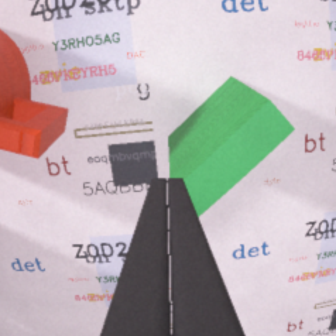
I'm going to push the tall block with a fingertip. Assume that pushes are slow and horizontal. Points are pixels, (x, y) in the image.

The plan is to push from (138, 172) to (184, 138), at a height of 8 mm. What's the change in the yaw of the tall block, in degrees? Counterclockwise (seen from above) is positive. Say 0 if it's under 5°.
0
